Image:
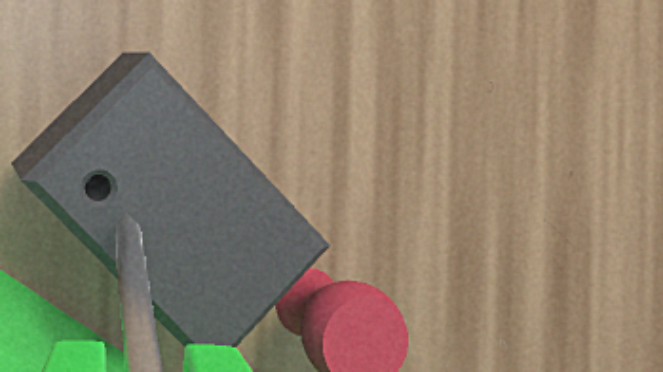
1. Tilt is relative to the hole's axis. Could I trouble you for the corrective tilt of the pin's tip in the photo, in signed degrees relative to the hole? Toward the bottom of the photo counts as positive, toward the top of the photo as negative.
+13°
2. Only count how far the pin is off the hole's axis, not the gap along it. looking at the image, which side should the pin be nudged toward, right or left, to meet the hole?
left
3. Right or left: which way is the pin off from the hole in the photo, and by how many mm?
Right, 4.3 mm
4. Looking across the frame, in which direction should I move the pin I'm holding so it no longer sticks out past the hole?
To the left.
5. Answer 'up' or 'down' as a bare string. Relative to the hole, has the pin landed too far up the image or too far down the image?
down
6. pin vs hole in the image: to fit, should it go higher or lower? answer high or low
high
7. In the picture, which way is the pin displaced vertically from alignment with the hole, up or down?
Down
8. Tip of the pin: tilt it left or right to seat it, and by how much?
Left by 10°
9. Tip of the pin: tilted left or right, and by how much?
Right by 10°
